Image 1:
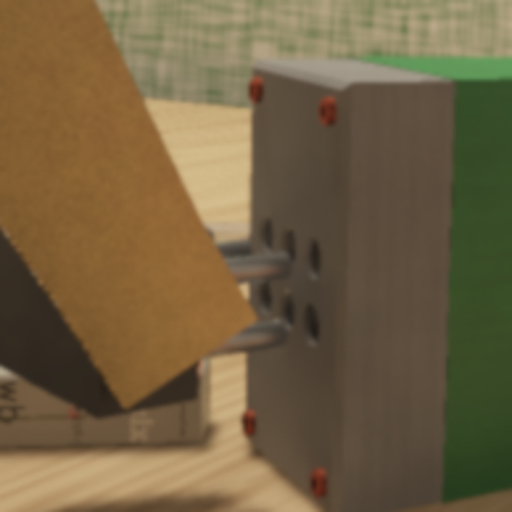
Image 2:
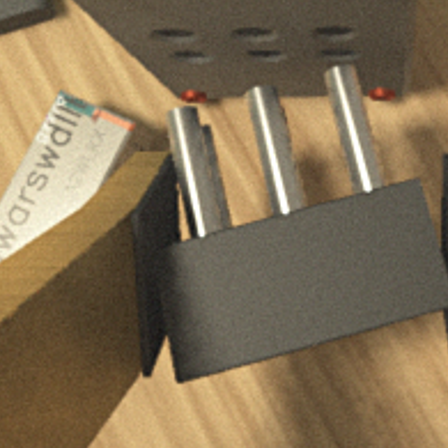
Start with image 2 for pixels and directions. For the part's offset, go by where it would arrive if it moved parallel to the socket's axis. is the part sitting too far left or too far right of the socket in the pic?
too far right
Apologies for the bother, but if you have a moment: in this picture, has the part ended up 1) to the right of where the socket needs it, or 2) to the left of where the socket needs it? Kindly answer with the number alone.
1
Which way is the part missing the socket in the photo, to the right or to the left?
It's missing it to the right.
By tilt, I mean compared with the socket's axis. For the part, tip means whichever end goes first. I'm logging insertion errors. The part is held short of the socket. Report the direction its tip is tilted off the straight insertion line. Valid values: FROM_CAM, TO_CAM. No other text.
FROM_CAM
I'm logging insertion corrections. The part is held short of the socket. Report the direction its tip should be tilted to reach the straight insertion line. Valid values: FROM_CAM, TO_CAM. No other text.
TO_CAM
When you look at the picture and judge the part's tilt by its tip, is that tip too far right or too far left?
The tip is too far left.
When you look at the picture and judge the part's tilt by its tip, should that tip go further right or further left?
The tip should go further right.
